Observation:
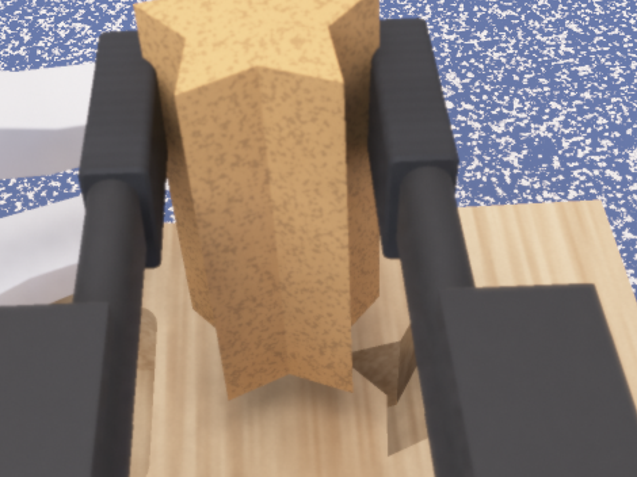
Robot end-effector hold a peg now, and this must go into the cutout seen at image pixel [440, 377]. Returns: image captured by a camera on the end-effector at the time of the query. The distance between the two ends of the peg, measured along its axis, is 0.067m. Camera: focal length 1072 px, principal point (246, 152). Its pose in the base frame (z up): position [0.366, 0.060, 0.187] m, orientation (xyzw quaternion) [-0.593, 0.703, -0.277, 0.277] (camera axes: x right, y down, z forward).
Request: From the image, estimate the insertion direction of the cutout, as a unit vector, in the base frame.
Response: [0.00, 0.00, -1.00]
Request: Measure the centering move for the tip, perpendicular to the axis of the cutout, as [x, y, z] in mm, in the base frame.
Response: [-6.8, -26.1, 0.0]
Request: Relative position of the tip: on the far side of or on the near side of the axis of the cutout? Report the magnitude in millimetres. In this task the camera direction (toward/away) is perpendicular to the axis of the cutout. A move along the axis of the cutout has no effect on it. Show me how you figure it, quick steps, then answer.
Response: Tip at (286, 327), cutout at (440, 377)
Gap along the axis ≈ 12.4 mm
Pushed straight in, it lands at (289, 368)
Its miss has a component of 1.7 px to the far side
Scale that way ≈ 4.68 px/mm
Offset = 1.7 / 4.68 = 0.4 mm
=> far side, 0.4 mm
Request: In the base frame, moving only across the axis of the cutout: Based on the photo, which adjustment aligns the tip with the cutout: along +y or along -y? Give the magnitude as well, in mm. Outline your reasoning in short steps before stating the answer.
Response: Move right ≈ 27.0 mm, along [-0.24, -0.97, 0.00]
Move to the far side ≈ -0.4 mm, along [0.97, -0.24, 0.00]
y: 27.0 × -0.97 + -0.4 × -0.24 = -26.1 mm
=> -y, 26.1 mm
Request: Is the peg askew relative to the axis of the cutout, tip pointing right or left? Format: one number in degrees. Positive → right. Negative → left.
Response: 1
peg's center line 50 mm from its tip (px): (265, 113)
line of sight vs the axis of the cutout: 35°
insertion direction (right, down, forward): [0.06, 0.72, 0.69]
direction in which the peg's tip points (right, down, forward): [0.09, 0.72, 0.69]
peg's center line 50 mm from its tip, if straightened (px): (274, 113)
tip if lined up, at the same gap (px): (444, 335)
